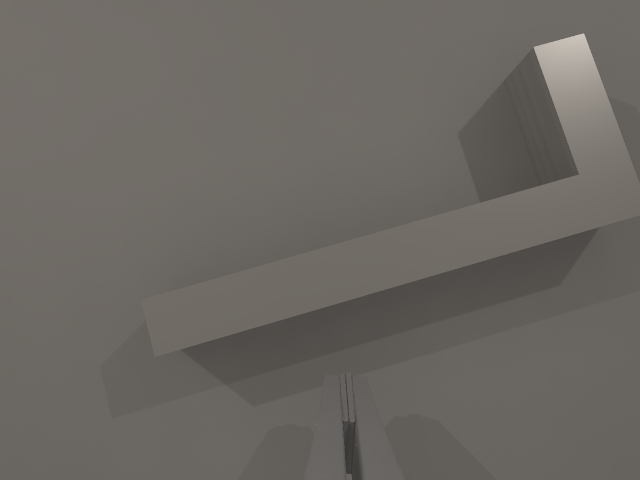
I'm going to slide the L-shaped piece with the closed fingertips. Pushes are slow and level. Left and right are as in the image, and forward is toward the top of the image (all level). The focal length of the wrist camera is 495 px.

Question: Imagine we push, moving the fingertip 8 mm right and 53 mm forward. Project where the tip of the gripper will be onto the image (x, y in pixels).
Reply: (370, 214)

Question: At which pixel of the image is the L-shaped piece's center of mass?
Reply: (430, 227)

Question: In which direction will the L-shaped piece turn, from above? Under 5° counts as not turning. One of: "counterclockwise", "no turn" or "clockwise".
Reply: clockwise

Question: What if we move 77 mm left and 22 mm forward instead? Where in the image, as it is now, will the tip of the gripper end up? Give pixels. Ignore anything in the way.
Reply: (77, 320)
